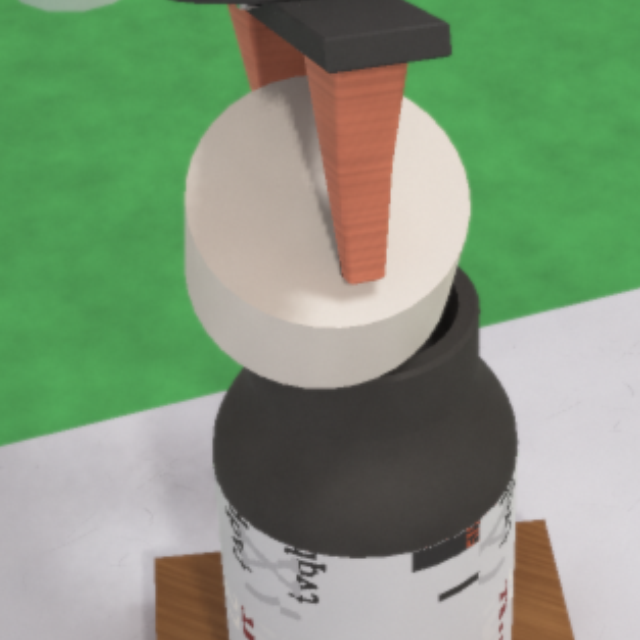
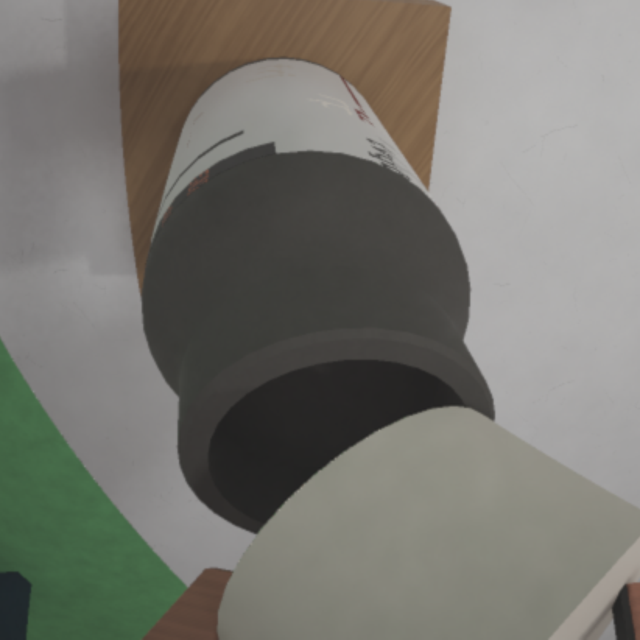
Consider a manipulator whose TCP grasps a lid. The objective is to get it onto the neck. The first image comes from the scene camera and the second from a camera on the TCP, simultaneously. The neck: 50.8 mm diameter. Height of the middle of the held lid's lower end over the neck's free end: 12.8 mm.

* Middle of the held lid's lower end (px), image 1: (318, 265)
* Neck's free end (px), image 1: (361, 303)
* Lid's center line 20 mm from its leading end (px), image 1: (325, 223)
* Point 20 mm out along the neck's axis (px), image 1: (359, 228)
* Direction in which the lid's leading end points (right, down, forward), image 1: [-0.14, 0.44, 0.89]
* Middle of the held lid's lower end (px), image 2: (375, 554)
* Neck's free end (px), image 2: (343, 459)
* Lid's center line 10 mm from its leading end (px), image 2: (422, 595)
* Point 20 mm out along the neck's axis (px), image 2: (374, 567)
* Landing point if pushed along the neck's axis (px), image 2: (356, 491)
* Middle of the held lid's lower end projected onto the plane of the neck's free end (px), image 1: (320, 313)
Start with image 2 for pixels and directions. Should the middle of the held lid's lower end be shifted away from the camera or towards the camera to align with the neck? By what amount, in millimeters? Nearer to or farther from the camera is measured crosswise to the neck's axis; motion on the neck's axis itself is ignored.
9.2 mm towards
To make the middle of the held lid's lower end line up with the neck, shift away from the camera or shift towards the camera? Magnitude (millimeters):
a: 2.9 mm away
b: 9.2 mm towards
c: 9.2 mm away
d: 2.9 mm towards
b
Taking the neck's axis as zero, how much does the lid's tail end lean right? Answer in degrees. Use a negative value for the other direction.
+27
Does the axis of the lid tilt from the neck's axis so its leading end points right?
No
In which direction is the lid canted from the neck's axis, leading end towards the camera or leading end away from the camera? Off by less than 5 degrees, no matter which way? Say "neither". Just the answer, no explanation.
neither
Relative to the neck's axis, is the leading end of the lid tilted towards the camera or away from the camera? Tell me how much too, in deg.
1 degree towards
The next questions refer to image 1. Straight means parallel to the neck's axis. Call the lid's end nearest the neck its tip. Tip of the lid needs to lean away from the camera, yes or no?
No
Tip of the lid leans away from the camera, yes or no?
Yes
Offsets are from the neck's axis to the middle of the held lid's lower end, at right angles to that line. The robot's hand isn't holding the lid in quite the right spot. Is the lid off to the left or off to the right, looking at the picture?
It's off to the left.
